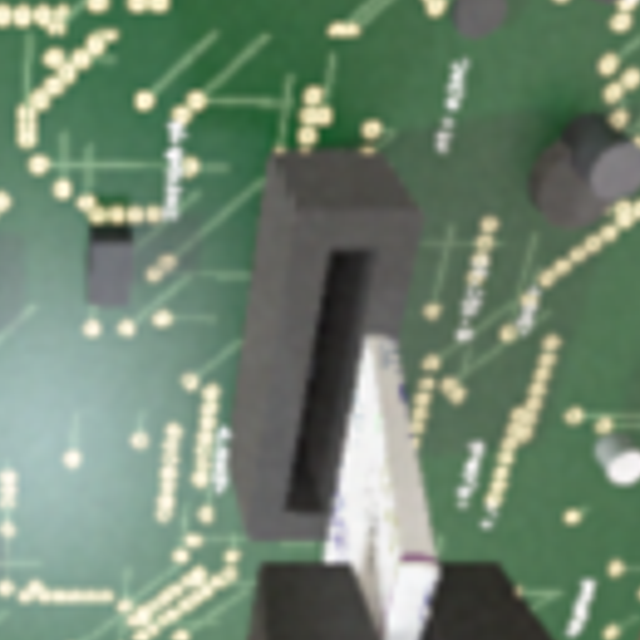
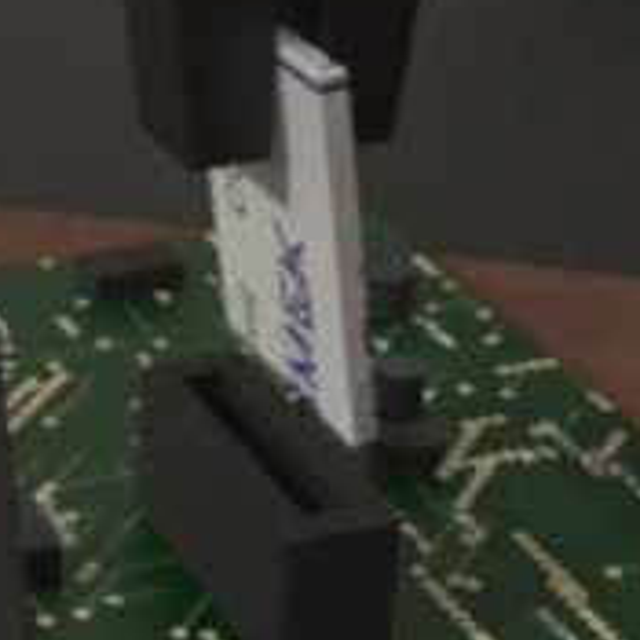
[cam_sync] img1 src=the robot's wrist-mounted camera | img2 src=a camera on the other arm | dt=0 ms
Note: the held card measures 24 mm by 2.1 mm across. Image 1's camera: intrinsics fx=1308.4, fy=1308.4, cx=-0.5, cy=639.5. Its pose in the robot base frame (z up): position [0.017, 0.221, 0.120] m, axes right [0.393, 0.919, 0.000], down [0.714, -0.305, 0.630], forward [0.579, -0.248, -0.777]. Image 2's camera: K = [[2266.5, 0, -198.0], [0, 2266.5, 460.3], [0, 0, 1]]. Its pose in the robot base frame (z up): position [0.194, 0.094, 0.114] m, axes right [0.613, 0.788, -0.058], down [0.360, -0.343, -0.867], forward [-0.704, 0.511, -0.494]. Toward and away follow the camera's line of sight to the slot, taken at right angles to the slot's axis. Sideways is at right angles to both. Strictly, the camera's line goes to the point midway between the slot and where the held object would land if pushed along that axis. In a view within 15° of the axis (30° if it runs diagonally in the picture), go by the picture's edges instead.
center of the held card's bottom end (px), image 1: [355, 466]
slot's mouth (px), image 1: [327, 390]
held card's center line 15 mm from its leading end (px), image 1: [367, 567]
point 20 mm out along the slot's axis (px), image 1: [378, 516]
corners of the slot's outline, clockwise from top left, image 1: [329, 247], [379, 248], [325, 513], [283, 513]
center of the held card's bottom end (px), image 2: [299, 379]
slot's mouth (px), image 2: [261, 438]
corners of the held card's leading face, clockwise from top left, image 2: [228, 323], [250, 316], [378, 441], [353, 449]
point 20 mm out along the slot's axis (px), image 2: [271, 225]
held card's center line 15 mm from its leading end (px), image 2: [282, 220]
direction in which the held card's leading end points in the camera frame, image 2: [0.20, 0.83, 0.52]
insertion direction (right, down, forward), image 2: [0.06, 0.87, 0.49]
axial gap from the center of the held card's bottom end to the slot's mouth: 7 mm
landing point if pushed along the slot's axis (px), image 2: [294, 454]
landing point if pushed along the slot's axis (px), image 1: [338, 424]
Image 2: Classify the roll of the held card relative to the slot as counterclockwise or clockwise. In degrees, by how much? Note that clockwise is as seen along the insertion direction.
1 degree counterclockwise
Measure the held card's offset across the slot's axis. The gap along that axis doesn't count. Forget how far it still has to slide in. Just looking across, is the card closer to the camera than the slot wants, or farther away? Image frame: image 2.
closer
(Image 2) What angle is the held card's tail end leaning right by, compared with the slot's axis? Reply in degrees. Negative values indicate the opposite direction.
-8
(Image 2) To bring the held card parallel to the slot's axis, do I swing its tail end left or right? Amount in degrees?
8 degrees right
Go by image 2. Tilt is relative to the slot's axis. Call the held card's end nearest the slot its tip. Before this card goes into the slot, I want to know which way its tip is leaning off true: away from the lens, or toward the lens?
Away from the lens
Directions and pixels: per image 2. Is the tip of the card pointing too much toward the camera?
No
